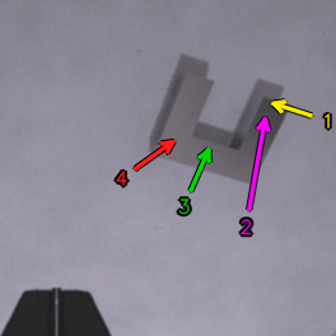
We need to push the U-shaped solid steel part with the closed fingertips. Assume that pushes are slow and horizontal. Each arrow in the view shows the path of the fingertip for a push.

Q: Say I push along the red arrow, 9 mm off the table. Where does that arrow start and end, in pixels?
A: From (135, 168) to (172, 142)

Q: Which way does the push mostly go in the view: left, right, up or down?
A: right

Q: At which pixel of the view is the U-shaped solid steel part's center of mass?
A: (213, 136)

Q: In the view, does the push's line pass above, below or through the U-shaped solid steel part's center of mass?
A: Above it

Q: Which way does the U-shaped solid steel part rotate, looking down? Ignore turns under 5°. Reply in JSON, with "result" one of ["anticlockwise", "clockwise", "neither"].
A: {"result": "clockwise"}
